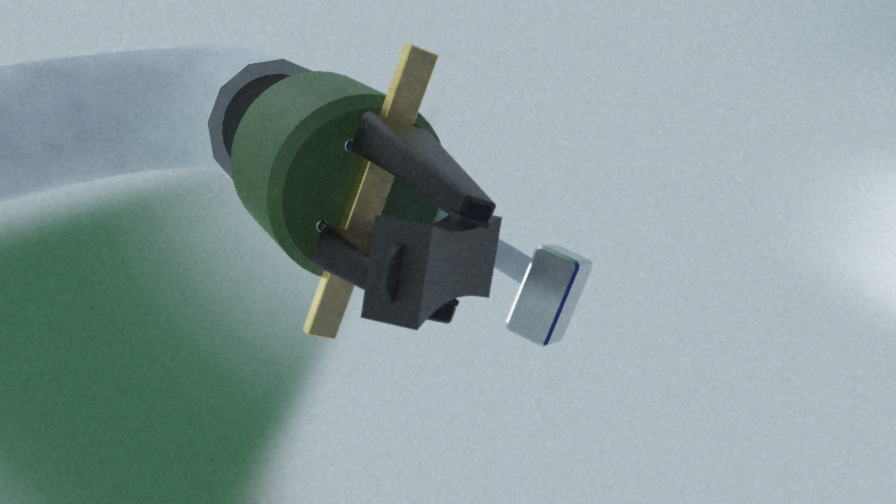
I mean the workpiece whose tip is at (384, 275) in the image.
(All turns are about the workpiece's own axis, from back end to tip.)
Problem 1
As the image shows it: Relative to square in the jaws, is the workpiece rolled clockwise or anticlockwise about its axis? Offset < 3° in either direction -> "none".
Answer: anticlockwise
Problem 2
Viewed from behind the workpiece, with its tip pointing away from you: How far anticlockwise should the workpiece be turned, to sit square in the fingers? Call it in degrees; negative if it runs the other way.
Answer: 12
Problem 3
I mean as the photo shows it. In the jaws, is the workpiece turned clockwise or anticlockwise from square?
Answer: anticlockwise
